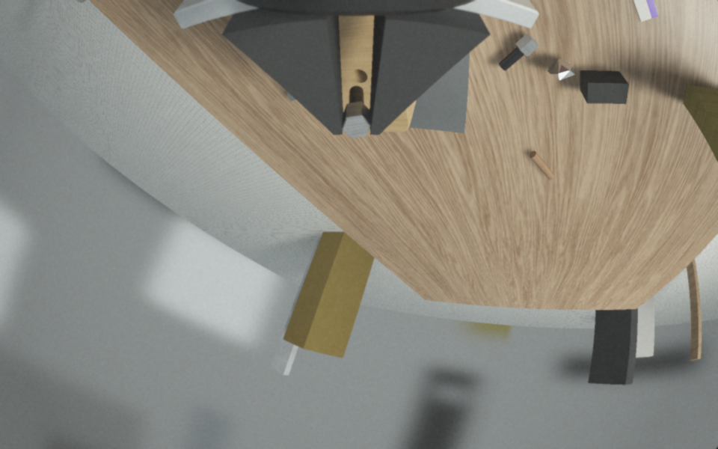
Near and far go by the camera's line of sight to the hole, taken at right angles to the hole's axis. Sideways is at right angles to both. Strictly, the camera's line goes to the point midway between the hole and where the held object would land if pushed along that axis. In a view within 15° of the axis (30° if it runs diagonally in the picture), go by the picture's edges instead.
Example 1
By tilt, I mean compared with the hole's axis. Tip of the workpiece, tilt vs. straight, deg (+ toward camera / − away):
-14°

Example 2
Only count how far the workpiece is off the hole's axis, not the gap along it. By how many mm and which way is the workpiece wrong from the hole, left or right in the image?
2.4 mm right

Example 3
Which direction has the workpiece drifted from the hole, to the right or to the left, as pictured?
It has drifted to the right.

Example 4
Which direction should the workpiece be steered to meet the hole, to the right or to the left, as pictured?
It should be steered to the left.

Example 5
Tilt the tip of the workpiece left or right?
Right
